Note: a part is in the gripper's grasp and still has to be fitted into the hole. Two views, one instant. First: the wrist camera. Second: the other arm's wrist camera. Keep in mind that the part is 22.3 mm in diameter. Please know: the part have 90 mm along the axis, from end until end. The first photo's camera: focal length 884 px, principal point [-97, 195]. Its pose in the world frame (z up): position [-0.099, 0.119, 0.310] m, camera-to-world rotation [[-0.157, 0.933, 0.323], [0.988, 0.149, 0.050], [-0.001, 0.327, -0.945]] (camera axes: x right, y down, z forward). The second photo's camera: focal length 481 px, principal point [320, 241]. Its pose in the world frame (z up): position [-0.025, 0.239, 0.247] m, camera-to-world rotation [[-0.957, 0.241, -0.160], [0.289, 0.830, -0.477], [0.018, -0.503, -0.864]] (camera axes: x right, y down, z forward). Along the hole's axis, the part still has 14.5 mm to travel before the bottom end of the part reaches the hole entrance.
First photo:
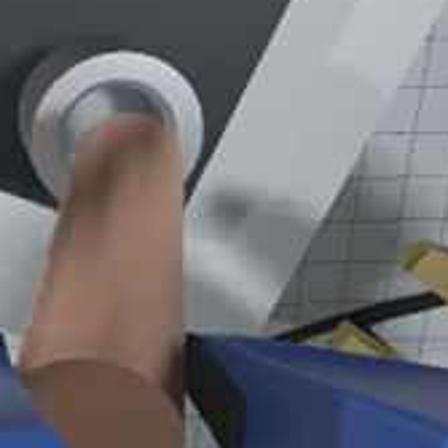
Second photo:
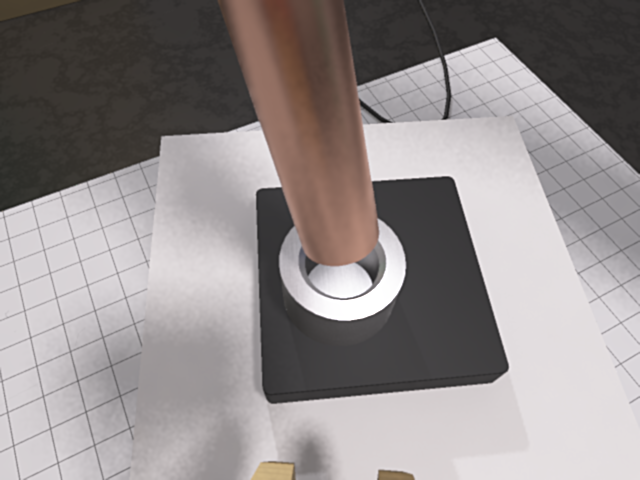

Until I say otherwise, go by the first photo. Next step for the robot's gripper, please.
Tilt the part's back end 15.8° right and 5.9° up in the image, pivoting on its tip. Shift the part 0.8 mm right and 1.3 mm up in the image. Then push it straight in.
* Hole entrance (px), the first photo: [116, 137]
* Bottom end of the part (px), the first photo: [128, 162]
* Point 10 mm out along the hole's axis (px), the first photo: [127, 150]
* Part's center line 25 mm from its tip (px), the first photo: [121, 212]
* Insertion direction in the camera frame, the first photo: [0.00, -0.33, 0.95]
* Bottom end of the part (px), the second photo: [339, 235]
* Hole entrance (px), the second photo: [342, 259]
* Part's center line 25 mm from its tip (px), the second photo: [323, 167]
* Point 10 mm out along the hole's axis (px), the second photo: [344, 243]
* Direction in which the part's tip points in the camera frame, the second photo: [0.19, 0.66, 0.73]
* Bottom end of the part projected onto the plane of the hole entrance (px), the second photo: [337, 259]
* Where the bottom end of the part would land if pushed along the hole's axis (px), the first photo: [112, 143]

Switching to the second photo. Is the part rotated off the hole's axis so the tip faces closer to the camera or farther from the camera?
Closer

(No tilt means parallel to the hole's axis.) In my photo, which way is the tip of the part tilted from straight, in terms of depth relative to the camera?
Toward the camera
